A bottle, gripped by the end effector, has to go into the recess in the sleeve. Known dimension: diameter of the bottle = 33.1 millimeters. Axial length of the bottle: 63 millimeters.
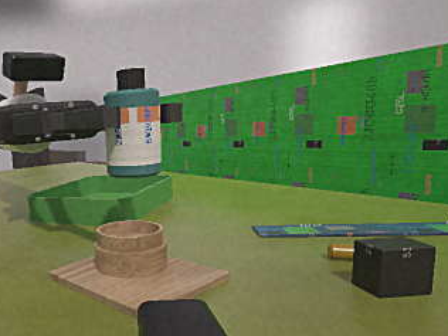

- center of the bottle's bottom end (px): (133, 174)
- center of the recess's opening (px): (129, 228)
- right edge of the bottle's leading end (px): (157, 173)
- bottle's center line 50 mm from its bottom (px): (131, 92)
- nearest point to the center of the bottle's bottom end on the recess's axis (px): (126, 179)
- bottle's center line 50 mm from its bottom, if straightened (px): (129, 92)
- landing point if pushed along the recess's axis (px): (136, 220)
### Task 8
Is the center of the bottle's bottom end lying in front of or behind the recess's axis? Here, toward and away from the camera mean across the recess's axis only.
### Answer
behind
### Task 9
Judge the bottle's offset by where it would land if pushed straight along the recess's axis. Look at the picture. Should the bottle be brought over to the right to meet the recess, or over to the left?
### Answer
left
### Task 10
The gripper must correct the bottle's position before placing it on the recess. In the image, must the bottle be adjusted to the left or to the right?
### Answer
To the left
